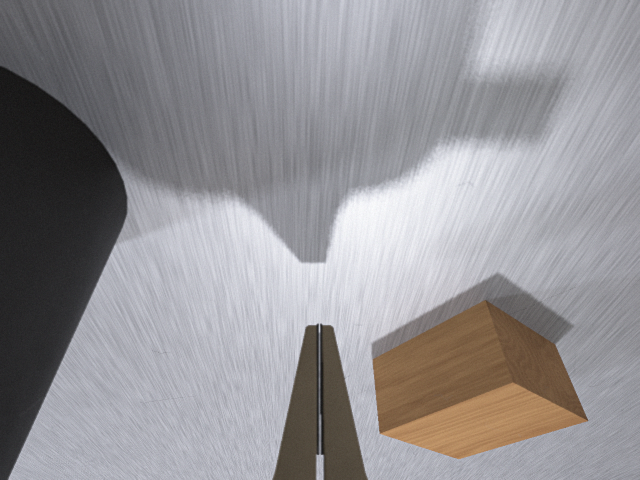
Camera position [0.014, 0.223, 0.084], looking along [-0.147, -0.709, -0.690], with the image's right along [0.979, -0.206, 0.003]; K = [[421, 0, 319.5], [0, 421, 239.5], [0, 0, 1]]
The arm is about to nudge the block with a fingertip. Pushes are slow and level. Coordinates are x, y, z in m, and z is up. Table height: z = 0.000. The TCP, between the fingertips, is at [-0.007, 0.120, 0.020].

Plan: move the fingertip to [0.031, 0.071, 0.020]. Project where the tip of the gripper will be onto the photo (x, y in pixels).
[451, 391]

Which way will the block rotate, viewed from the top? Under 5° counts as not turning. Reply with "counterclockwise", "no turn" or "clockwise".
no turn
